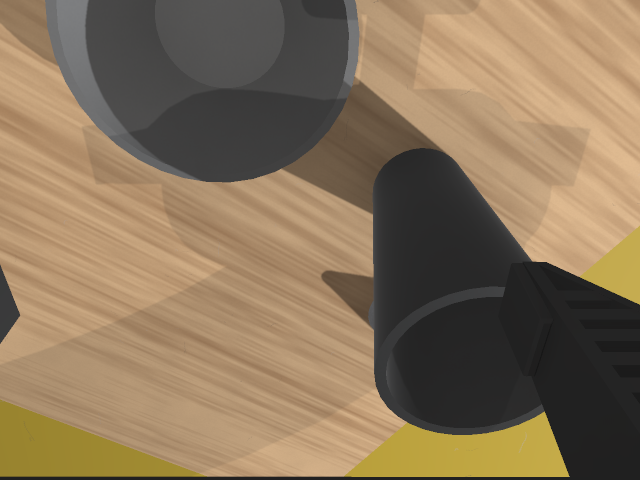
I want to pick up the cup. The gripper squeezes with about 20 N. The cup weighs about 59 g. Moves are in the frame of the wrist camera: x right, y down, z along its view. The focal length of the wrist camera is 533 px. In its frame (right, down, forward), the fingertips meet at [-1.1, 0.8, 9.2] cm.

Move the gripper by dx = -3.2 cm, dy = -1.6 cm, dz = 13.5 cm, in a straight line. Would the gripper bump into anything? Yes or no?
Yes

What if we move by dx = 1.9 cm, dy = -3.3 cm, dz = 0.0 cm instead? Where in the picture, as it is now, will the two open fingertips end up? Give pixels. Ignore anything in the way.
[119, 97] and [610, 100]
